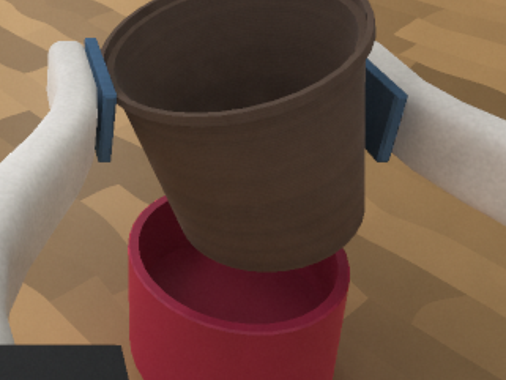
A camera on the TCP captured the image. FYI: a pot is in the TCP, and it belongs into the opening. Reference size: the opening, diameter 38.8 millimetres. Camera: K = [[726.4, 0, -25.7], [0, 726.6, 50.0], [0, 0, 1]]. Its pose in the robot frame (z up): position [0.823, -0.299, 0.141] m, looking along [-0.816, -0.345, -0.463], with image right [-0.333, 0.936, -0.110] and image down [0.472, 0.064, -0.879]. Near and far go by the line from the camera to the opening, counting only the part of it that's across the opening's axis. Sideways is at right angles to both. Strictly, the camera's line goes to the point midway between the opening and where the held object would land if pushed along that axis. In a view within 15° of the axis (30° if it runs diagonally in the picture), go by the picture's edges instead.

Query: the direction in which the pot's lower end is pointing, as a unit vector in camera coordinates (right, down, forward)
[0.36, 0.82, 0.44]
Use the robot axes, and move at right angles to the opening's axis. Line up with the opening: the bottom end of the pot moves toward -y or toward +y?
-y
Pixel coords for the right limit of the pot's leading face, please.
[364, 202]
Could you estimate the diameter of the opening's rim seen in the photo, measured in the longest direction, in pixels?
202
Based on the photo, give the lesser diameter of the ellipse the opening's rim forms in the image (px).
130
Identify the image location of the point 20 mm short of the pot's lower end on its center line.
[248, 127]
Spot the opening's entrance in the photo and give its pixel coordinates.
[234, 249]
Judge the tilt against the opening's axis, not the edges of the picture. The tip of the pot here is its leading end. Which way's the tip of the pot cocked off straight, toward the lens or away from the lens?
Away
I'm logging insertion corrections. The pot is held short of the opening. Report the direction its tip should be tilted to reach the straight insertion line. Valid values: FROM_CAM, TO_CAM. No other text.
TO_CAM
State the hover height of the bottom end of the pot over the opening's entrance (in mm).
9.5
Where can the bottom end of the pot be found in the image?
[266, 203]
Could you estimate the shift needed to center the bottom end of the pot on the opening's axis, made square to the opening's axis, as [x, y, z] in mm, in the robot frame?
[4.3, -5.6, 0.0]
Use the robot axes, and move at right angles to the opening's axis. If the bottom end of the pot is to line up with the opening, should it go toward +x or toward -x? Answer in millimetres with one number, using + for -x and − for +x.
-4.3
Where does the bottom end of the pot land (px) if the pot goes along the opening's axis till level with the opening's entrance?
[263, 238]
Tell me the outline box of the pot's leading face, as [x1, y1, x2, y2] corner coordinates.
[178, 146, 364, 271]
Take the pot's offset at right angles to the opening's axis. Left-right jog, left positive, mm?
5.5 mm
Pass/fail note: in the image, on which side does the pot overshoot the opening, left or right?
Right
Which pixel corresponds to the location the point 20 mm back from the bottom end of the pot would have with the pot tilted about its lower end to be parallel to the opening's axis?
[274, 121]
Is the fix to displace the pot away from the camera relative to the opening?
No
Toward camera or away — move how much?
4.5 mm toward the camera.
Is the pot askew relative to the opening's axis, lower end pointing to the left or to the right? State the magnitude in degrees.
13° right
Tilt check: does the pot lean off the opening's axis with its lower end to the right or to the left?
right
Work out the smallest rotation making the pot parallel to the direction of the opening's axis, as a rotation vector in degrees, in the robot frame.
[-14, -5, 0]
